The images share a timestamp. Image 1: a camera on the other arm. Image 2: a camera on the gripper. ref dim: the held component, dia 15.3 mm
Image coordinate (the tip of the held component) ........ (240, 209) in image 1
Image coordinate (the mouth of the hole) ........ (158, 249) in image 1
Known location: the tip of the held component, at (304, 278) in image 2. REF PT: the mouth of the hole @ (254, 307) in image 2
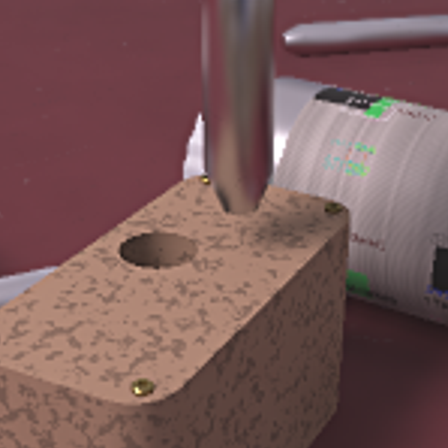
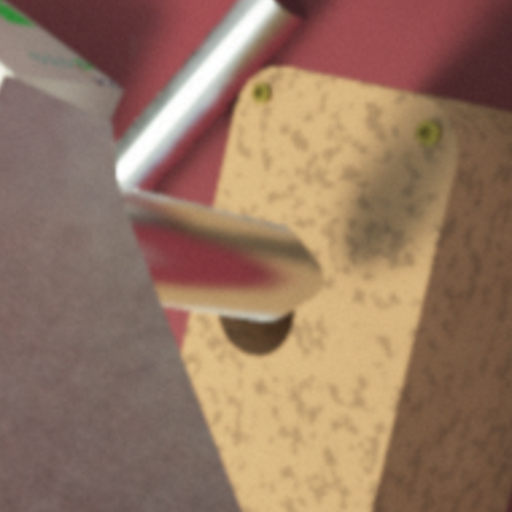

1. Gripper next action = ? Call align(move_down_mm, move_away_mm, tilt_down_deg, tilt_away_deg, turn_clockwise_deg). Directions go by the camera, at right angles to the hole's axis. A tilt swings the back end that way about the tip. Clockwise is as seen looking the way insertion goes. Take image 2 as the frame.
align(4.4, 17.2, 8, -2, 0)
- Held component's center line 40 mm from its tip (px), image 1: (237, 18)
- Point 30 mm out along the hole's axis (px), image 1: (155, 117)
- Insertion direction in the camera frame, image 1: [-0.05, 0.86, 0.51]
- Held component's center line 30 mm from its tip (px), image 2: (175, 253)
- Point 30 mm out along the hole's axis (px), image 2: (138, 315)
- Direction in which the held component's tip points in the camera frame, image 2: [0.74, 0.20, 0.64]
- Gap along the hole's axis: 8.7 mm
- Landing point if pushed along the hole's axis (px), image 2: (334, 276)
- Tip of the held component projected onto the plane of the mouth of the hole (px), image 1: (239, 245)
